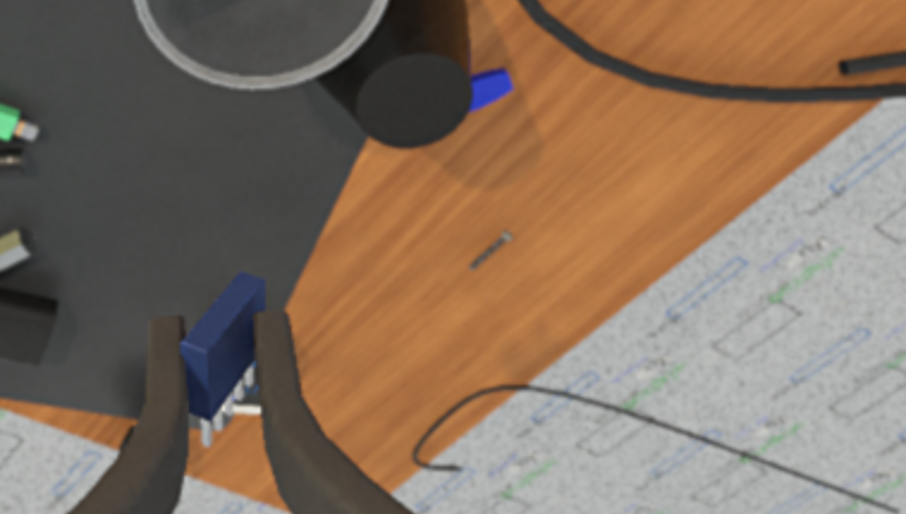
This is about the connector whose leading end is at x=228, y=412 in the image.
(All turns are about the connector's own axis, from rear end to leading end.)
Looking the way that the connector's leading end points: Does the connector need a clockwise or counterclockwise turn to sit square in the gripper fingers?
counterclockwise
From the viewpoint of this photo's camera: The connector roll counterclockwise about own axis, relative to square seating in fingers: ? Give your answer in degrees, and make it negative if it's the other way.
-31.7
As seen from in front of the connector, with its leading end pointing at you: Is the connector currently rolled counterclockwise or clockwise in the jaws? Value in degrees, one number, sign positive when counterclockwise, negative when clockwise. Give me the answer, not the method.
31.7
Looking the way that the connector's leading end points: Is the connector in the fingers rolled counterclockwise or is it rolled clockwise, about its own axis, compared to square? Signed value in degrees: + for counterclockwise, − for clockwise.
-31.7
